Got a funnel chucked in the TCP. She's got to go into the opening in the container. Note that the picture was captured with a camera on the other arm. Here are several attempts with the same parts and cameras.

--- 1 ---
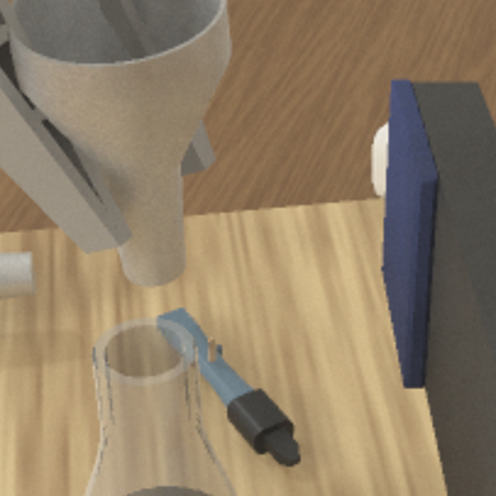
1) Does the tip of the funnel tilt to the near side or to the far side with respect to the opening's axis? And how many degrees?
3.2 deg to the far side
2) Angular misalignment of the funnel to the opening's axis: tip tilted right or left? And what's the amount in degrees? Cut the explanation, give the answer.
2.8 deg right
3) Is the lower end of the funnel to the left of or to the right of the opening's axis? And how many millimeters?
3 mm right
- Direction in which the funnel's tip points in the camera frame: [0.08, 0.79, 0.61]

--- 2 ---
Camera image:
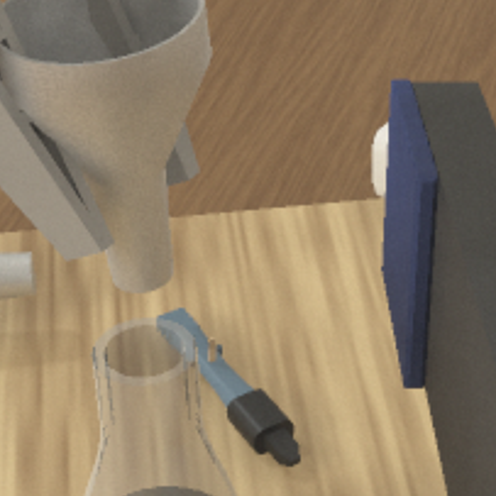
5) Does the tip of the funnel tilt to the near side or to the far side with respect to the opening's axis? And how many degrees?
0.1 deg to the far side
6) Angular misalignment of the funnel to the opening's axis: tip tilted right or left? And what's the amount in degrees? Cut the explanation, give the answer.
3.7 deg right
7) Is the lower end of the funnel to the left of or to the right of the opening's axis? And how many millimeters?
1 mm right
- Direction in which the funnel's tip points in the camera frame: [0.10, 0.82, 0.56]

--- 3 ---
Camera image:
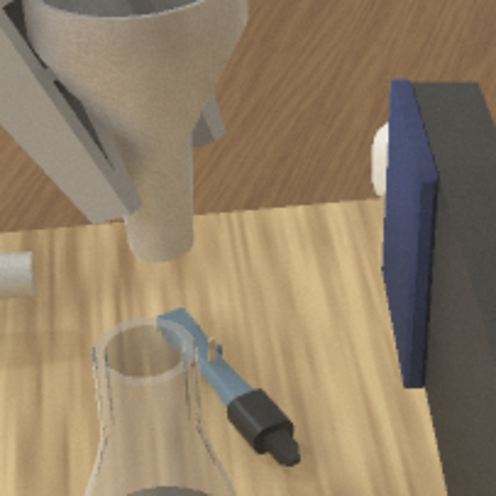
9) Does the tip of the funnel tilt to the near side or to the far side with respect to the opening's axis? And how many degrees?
1.4 deg to the far side
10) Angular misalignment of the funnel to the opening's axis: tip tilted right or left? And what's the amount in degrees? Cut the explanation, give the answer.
1.2 deg right
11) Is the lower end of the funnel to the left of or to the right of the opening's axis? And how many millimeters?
5 mm right
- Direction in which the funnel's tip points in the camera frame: [0.06, 0.81, 0.58]

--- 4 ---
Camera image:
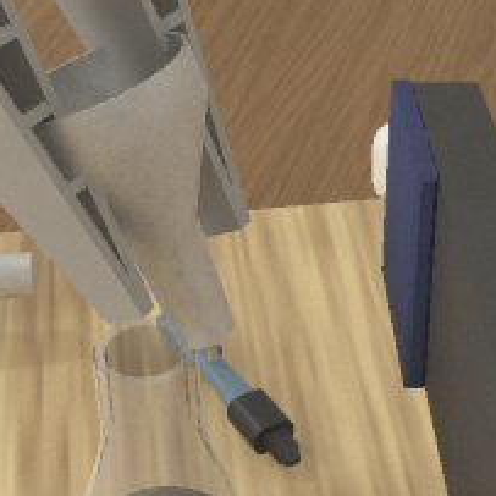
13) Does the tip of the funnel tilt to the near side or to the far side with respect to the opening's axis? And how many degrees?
12.2 deg to the near side
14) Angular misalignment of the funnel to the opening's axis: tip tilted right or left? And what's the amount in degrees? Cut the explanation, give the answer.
17.9 deg right
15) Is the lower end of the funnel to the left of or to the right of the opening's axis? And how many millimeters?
12 mm right
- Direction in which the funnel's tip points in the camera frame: [0.36, 0.86, 0.37]

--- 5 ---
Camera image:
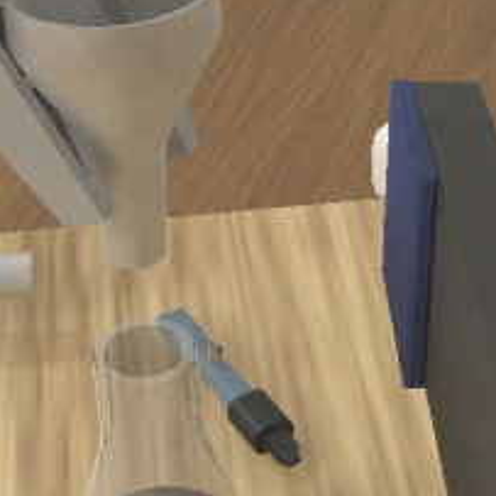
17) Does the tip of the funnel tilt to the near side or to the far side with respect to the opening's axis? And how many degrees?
0.0 deg
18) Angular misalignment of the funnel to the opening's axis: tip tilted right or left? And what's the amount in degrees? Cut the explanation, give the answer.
0.0 deg
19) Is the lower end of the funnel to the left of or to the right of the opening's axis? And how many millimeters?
0 mm
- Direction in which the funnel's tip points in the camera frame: [0.04, 0.83, 0.56]

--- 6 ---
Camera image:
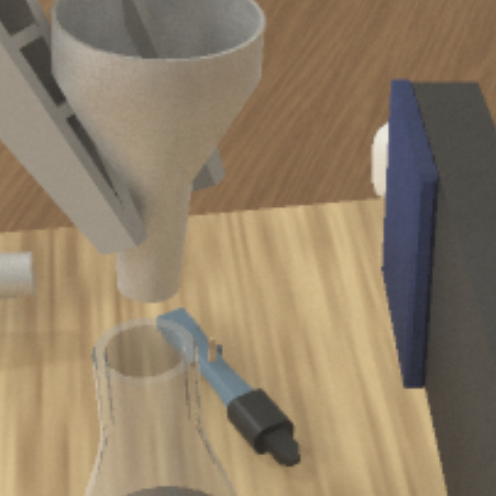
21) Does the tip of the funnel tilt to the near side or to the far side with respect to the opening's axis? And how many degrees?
2.3 deg to the near side
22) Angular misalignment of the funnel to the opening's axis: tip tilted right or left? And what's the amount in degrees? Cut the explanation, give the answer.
6.0 deg left
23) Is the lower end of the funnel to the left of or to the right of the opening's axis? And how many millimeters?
2 mm right
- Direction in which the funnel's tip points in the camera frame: [-0.06, 0.85, 0.52]

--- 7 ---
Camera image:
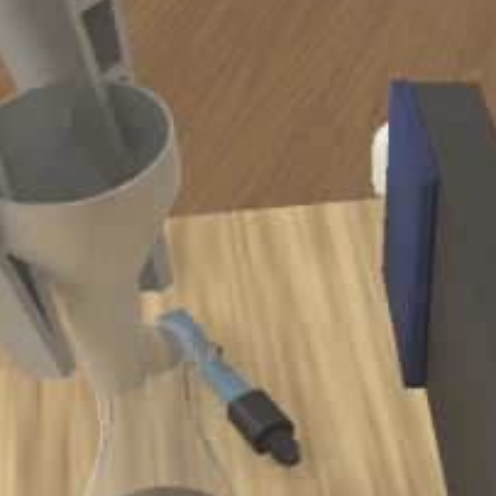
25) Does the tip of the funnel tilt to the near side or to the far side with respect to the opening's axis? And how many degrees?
4.0 deg to the far side
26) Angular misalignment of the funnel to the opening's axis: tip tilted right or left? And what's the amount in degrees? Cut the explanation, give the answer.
4.3 deg right
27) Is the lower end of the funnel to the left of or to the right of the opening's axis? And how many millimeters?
6 mm left
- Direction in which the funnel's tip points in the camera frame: [0.11, 0.78, 0.62]

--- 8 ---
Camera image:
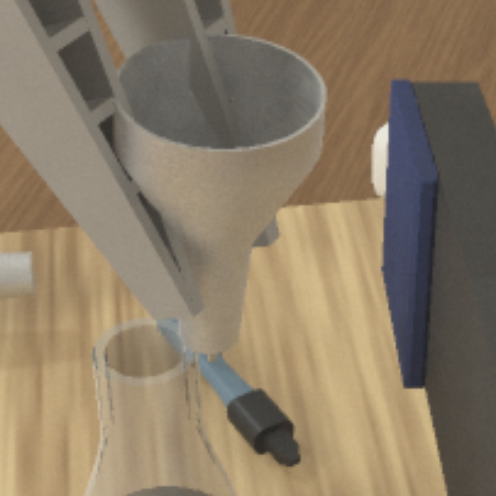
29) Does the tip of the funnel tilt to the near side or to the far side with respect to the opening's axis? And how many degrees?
3.7 deg to the far side
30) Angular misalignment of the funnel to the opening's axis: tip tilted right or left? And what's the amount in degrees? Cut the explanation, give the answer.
4.4 deg left
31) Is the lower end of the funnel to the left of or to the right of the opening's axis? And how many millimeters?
13 mm right
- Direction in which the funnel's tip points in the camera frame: [-0.04, 0.79, 0.61]
